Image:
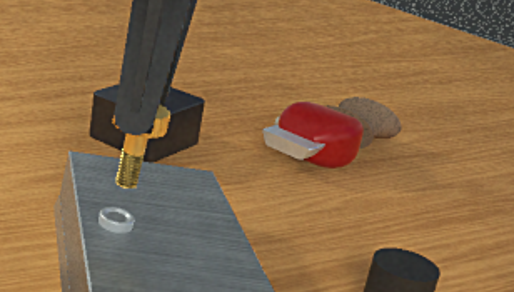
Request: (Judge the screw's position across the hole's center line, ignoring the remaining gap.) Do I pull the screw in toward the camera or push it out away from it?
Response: Pull it in toward the camera, 3.2 mm.
